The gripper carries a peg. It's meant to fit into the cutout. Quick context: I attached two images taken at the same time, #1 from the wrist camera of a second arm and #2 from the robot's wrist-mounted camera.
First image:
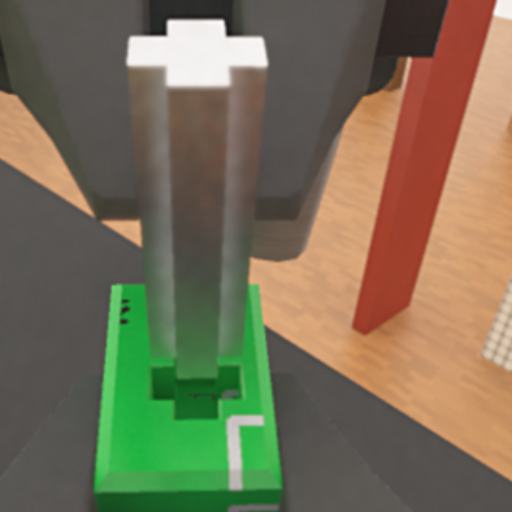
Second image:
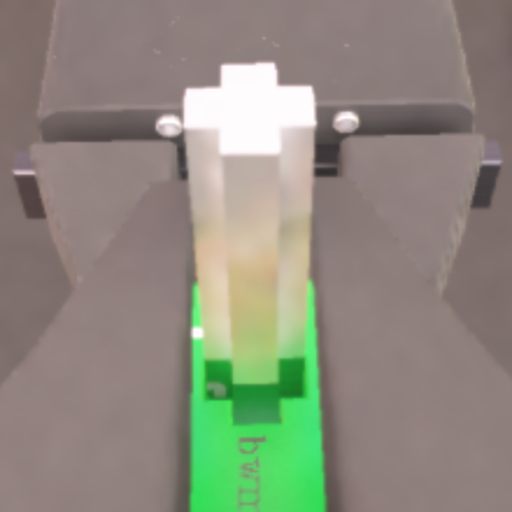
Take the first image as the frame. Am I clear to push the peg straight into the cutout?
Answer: Yes. It's lined up and straight, so push it straight in.
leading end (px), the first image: [196, 342]
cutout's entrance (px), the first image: [196, 381]
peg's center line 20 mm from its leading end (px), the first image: [196, 251]
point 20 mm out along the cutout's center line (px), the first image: [196, 302]
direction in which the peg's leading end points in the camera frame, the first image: [-0.02, 0.64, 0.77]
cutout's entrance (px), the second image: [255, 376]
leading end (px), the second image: [254, 340]
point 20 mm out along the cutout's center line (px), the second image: [253, 303]
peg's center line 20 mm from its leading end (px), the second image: [252, 259]
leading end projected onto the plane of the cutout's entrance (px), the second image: [255, 376]
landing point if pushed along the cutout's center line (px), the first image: [196, 381]
